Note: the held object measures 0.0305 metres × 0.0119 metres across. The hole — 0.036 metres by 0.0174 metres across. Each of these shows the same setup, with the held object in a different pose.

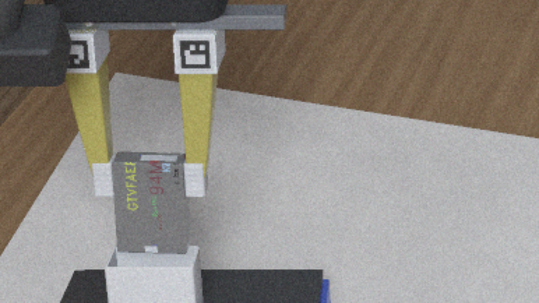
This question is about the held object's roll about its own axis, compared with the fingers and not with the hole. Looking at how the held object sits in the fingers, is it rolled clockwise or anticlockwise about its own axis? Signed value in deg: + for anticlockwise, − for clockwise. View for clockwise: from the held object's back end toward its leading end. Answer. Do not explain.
0.0
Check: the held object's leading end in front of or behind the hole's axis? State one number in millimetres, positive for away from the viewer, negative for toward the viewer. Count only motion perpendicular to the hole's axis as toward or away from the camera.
+4.3
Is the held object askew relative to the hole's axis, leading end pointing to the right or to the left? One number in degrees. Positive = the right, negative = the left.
-1.9
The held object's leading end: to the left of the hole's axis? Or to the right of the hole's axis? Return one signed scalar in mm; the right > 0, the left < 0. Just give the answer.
+1.2
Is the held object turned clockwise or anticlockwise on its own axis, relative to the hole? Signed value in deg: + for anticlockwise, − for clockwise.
0.0
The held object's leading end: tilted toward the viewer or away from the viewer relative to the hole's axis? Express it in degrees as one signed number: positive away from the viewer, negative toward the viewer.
+0.5
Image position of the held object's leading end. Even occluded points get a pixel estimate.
(154, 247)
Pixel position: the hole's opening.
(152, 256)

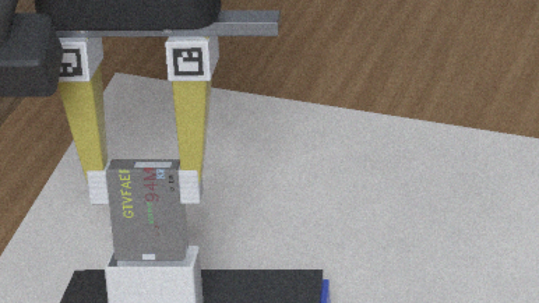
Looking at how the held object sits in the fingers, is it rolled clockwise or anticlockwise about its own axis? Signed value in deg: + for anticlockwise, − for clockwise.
0.0
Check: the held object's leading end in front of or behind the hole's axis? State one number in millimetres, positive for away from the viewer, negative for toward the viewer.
0.0
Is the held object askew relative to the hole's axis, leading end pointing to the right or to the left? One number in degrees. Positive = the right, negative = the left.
0.0
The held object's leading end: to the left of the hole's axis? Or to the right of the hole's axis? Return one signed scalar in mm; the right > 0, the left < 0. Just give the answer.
0.0
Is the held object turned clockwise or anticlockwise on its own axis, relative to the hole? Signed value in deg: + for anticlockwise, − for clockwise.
0.0
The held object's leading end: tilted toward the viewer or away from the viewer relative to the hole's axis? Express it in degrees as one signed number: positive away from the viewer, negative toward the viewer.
0.0
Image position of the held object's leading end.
(152, 254)
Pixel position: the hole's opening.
(152, 256)

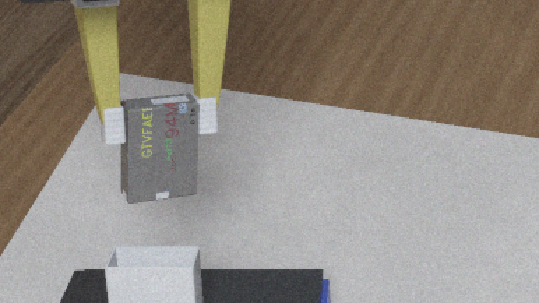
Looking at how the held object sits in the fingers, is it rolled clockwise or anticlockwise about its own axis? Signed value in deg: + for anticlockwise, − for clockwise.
+3.9
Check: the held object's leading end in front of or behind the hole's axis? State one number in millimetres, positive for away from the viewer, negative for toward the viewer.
+0.9
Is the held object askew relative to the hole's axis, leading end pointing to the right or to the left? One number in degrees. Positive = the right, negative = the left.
-5.2
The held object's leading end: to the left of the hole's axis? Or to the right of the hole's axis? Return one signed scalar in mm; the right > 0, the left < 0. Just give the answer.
+5.1
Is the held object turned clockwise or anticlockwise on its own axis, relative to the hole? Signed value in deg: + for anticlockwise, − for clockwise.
+27.1
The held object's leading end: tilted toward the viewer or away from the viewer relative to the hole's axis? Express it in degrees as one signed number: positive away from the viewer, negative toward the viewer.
+1.3
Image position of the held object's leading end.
(158, 194)
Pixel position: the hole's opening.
(152, 256)

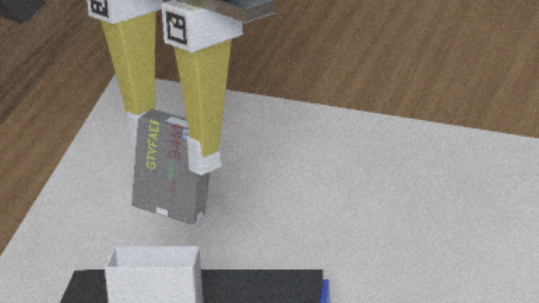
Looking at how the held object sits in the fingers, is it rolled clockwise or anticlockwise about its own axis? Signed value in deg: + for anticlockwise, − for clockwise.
+23.7
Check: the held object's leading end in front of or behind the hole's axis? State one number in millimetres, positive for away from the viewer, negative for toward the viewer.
+8.7
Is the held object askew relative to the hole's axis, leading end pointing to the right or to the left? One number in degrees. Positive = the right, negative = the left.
-8.5
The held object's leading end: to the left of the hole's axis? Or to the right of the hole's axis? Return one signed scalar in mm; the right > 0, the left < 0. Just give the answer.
+8.7
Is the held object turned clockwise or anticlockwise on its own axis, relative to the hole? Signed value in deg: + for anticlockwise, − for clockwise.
-18.3
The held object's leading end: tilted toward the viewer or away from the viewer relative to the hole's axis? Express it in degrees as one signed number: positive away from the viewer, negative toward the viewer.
+2.1
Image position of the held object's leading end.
(168, 210)
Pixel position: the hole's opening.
(152, 256)

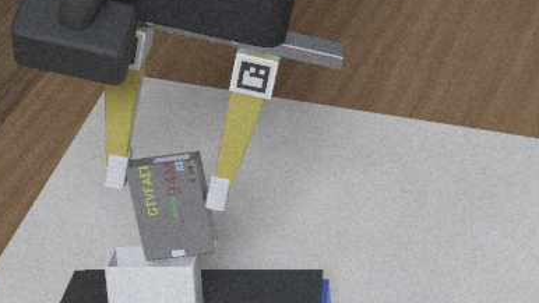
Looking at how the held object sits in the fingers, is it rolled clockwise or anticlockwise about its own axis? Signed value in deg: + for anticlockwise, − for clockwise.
-1.3
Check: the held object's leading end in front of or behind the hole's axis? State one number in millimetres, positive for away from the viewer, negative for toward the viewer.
-3.0
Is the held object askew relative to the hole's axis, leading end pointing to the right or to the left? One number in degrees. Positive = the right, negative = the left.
+6.6
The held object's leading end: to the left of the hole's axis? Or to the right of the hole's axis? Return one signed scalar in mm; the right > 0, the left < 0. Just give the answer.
+13.1
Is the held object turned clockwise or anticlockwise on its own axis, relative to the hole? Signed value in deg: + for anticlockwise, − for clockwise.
0.0
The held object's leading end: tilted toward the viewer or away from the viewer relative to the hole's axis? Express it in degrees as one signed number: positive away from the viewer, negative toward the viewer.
-5.3
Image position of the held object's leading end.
(182, 251)
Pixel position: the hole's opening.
(152, 256)

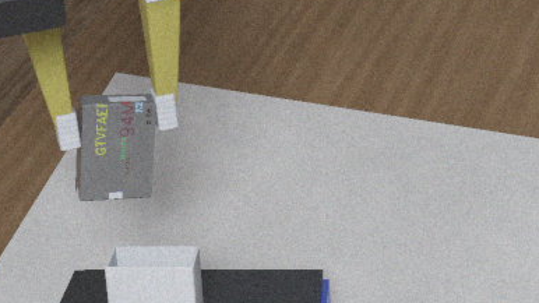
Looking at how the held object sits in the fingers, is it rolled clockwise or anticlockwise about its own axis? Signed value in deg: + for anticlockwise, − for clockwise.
0.0
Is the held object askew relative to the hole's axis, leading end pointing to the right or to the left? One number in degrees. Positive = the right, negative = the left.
-7.2
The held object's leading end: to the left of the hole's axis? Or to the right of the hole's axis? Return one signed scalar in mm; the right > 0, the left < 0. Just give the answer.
-14.0
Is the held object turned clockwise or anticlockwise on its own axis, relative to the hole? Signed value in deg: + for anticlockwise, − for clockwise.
+22.0
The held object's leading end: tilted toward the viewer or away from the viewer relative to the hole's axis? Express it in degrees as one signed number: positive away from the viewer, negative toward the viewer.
-0.9
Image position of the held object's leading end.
(113, 194)
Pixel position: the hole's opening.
(152, 256)

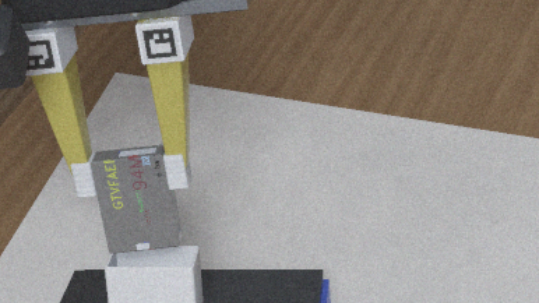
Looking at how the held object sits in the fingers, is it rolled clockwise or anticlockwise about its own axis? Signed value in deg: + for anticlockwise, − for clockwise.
+2.9
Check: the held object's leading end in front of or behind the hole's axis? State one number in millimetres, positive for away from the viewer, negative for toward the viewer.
-4.1
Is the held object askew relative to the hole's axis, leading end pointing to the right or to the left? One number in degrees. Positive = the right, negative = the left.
+5.1
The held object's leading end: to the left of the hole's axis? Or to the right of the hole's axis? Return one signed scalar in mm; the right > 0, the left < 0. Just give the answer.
-2.1
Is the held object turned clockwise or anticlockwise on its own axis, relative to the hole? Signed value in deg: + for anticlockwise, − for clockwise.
+2.9
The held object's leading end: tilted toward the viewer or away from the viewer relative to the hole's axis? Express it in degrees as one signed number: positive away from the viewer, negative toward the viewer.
-1.4
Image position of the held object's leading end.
(146, 244)
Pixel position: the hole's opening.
(152, 256)

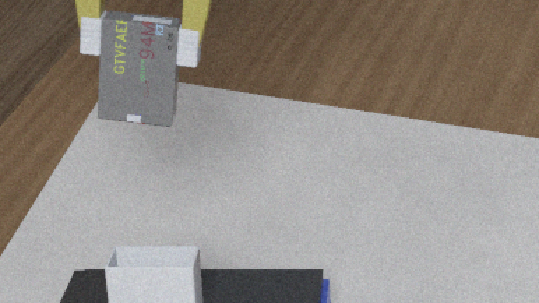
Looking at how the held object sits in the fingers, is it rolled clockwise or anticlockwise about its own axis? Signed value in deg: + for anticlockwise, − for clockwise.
+0.4
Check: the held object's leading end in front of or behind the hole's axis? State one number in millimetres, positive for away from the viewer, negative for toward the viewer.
-7.3
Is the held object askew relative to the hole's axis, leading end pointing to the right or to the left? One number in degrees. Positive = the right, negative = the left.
-7.7
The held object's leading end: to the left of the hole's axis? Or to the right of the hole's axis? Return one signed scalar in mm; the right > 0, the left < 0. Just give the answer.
-1.2
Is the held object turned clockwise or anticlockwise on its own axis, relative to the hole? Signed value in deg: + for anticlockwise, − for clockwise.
+0.4
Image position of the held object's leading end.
(136, 118)
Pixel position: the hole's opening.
(152, 256)
